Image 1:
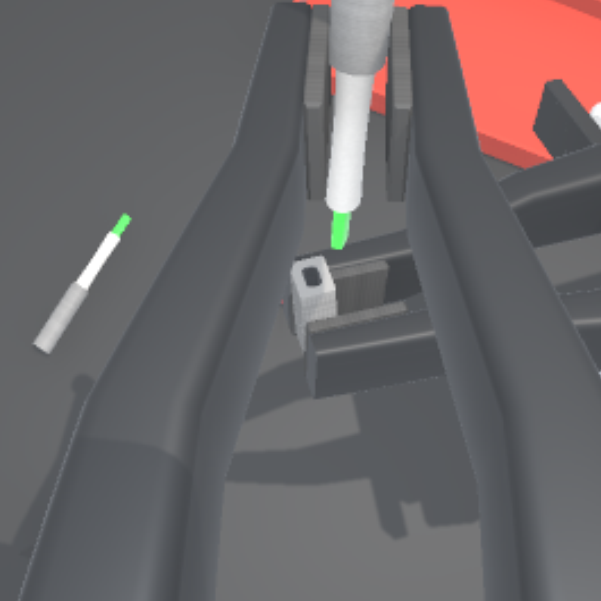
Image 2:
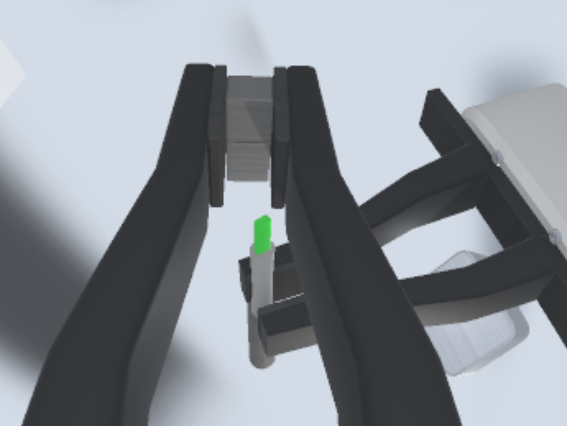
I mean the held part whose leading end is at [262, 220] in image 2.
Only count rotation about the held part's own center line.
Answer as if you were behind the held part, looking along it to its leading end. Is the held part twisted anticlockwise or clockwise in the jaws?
clockwise

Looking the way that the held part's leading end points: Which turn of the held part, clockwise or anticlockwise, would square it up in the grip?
anticlockwise

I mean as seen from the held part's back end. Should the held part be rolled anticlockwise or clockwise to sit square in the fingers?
anticlockwise
